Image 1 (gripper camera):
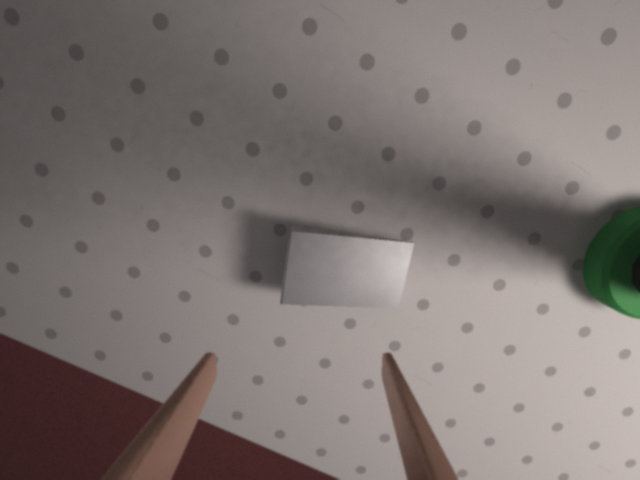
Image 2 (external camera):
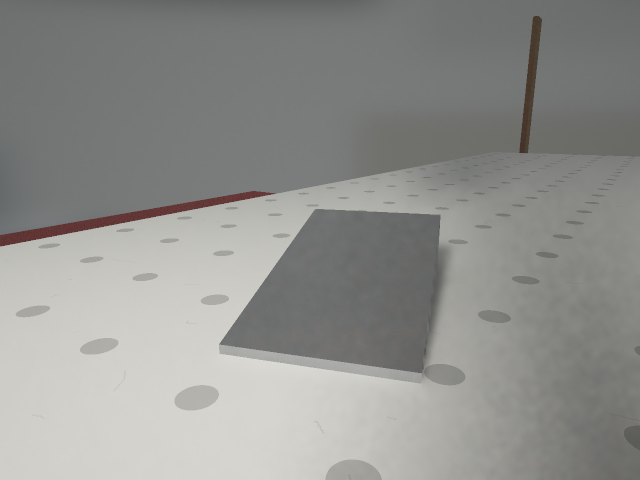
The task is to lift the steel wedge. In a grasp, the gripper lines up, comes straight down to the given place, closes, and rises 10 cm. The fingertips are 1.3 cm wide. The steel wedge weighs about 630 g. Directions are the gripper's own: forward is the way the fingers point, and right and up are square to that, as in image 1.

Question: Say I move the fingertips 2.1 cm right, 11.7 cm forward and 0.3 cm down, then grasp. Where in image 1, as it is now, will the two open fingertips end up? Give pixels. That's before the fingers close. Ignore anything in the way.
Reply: [295, 269] and [379, 269]

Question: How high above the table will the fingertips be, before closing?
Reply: 1.4 cm

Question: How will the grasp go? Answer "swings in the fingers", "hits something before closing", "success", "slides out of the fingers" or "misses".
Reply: hits something before closing

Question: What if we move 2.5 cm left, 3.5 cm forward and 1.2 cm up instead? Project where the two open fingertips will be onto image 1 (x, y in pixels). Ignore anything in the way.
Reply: [188, 298] and [318, 298]

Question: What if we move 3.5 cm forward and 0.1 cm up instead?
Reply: [239, 317] and [368, 317]
